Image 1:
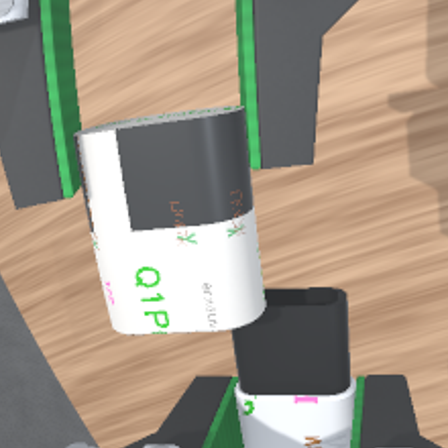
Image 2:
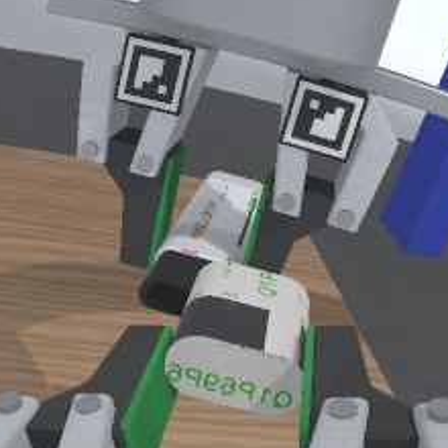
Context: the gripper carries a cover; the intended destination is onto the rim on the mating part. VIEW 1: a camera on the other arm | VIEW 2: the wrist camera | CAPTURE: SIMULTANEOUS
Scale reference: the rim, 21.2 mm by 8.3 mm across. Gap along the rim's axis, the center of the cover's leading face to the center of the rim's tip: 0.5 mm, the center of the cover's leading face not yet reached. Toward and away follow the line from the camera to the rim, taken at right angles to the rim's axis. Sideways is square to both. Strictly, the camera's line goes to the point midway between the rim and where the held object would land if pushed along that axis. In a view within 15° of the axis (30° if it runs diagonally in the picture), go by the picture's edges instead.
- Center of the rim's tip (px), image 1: (286, 297)
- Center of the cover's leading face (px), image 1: (187, 314)
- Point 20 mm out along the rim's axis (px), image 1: (278, 185)
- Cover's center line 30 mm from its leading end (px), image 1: (158, 137)
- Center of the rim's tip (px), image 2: (180, 302)
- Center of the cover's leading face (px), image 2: (251, 295)
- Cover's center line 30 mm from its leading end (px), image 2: (237, 367)
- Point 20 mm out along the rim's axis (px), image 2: (160, 346)
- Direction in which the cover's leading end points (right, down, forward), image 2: [-0.02, -0.50, 0.87]
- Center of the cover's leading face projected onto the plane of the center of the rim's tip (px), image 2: (251, 294)
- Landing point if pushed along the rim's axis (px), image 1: (187, 316)
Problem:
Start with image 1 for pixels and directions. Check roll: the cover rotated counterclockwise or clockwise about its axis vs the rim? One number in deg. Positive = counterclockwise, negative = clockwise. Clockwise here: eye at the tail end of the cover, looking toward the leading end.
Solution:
0
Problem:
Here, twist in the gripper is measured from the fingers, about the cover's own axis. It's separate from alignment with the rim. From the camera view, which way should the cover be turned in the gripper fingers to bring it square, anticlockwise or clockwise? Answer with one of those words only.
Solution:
anticlockwise
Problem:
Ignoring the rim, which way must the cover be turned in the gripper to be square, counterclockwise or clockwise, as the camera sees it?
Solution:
It must be turned counterclockwise in the gripper.
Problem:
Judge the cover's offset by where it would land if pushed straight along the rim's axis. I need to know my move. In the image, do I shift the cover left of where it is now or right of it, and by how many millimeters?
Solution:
Right of it, 17.4 mm
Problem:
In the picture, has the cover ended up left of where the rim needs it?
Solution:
Yes
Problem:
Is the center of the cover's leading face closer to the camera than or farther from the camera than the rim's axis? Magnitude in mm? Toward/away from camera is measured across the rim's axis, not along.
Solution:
Closer, 2.4 mm
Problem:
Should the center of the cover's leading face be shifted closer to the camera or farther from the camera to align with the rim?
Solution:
Farther
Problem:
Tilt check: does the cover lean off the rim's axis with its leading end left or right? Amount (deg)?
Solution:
Right, 1°
